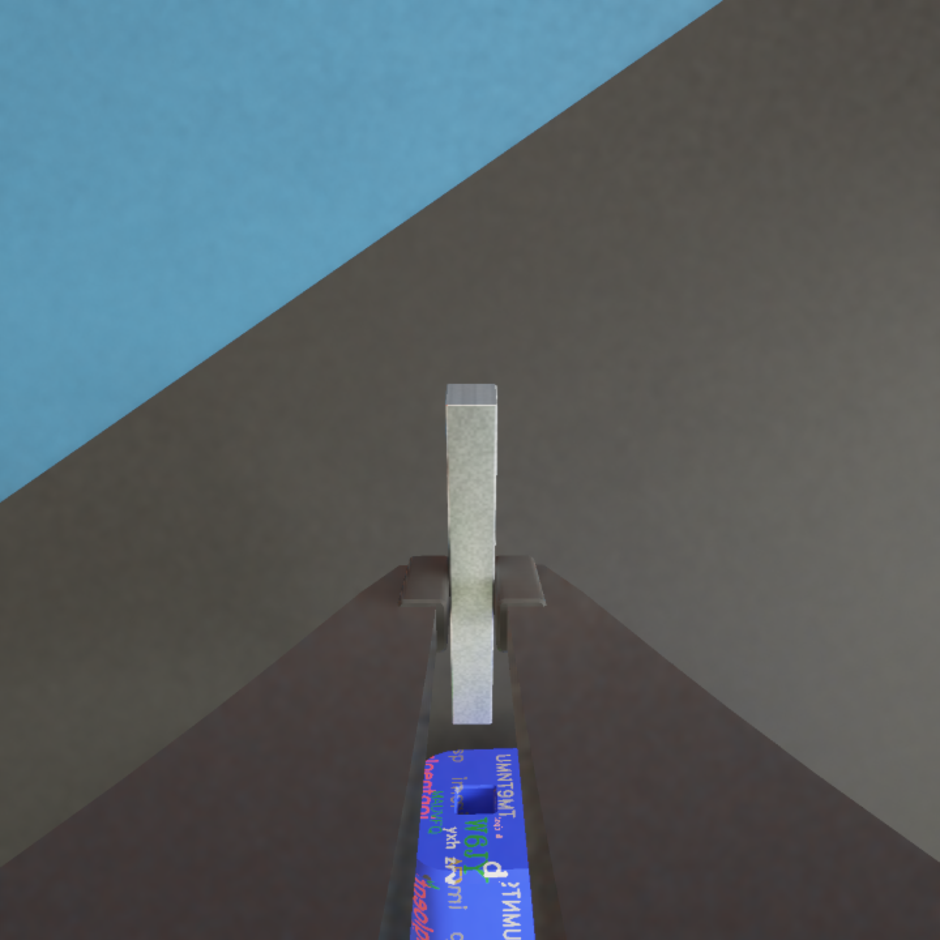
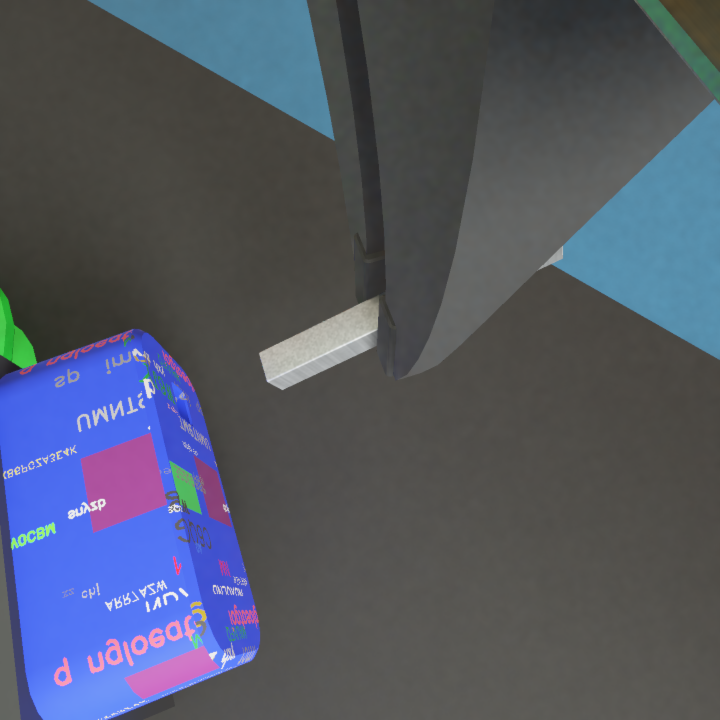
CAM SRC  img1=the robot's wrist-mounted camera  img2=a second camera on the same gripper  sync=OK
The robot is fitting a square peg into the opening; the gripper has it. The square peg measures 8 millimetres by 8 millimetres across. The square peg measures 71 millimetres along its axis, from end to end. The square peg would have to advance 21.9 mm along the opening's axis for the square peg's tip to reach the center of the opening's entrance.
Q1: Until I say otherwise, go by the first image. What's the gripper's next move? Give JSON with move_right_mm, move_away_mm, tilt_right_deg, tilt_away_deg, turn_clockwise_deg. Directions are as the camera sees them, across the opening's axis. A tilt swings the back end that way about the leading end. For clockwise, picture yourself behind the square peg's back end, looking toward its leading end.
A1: {"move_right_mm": 0.0, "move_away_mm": 0.0, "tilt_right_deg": -2, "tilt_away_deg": 16, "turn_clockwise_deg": 0}
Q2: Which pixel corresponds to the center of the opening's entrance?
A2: (475, 799)
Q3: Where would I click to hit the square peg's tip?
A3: (471, 708)
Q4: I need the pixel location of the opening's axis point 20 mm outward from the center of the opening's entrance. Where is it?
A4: (472, 716)
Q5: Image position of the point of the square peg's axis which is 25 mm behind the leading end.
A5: (471, 616)
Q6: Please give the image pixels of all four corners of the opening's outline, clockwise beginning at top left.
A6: (457, 787), (494, 785), (495, 812), (456, 813)
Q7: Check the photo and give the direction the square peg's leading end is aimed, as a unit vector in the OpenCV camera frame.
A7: [0.00, 0.85, 0.52]
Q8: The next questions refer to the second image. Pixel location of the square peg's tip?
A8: (270, 371)
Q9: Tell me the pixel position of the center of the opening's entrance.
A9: (182, 404)
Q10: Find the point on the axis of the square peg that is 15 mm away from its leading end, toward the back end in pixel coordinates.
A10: (326, 345)
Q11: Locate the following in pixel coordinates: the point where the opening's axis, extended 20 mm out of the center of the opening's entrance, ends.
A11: (263, 374)
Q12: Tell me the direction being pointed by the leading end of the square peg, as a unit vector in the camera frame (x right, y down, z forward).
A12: [-0.89, 0.41, 0.19]
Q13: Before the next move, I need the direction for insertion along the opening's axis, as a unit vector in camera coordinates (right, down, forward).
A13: [-0.93, 0.35, -0.08]
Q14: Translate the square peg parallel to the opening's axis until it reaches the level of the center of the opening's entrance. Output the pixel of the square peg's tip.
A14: (182, 404)
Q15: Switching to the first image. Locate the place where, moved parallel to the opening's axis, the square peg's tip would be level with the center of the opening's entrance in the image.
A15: (476, 799)
